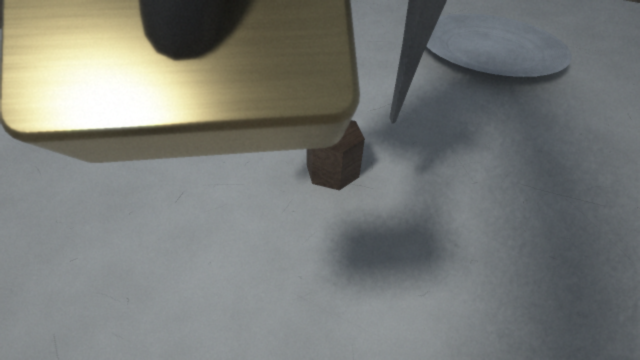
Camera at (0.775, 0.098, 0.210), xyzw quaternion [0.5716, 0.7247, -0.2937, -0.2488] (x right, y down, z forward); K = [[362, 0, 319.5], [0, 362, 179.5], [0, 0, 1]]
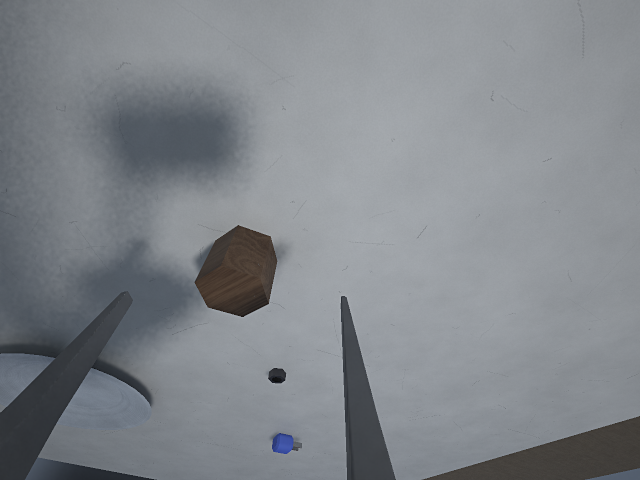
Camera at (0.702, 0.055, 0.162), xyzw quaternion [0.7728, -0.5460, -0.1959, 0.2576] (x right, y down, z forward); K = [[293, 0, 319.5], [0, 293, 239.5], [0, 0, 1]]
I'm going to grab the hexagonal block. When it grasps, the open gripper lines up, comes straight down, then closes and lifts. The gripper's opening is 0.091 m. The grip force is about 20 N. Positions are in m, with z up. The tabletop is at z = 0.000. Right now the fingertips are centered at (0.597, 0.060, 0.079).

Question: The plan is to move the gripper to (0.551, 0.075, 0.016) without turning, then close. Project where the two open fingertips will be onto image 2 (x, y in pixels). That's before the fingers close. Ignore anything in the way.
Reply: (159, 263) and (292, 265)

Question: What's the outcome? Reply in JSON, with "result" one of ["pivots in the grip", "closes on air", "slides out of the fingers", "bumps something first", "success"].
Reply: {"result": "success"}

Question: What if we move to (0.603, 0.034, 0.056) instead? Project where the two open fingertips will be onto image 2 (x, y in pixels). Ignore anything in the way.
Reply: (209, 265) and (391, 269)

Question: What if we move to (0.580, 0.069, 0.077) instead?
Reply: (113, 312) and (308, 316)
